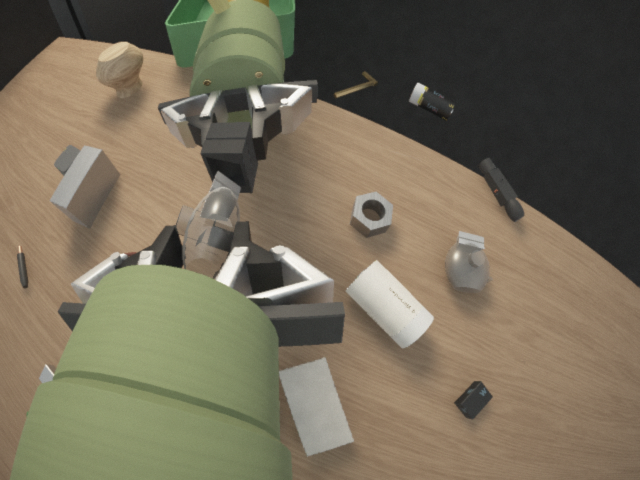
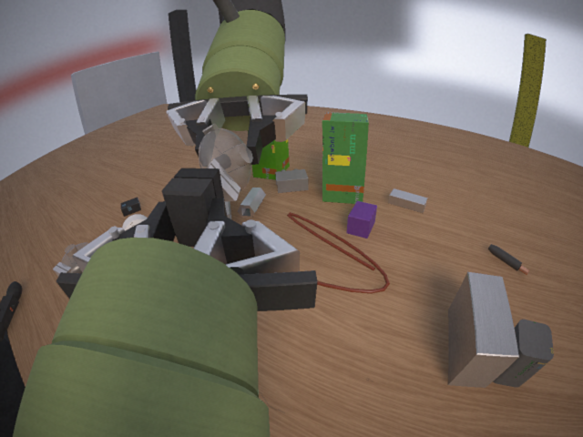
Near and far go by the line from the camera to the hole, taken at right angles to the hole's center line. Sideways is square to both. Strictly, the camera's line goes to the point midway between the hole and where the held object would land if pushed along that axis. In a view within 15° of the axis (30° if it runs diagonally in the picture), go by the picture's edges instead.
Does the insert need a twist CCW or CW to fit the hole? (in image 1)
It needs a 29° twist CCW.
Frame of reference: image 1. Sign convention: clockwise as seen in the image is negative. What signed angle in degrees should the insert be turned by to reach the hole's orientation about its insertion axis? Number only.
29
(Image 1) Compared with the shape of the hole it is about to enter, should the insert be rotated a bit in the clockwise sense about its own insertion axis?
No
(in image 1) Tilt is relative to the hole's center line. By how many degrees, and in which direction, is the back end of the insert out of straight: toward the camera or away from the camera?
10°, toward the camera
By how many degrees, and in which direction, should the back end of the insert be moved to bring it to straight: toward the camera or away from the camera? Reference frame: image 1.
10°, away from the camera
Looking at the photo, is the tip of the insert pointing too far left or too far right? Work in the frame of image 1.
It's pointing too far right.
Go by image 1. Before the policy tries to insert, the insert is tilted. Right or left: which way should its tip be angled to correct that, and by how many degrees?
Left, 3 degrees
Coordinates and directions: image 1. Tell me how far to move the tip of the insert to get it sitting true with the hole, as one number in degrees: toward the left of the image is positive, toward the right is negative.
3°
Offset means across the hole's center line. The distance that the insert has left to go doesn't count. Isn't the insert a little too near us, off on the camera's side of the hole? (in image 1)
No
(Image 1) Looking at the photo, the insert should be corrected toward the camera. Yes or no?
Yes
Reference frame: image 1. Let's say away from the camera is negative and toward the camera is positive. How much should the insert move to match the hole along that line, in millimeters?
+3 mm
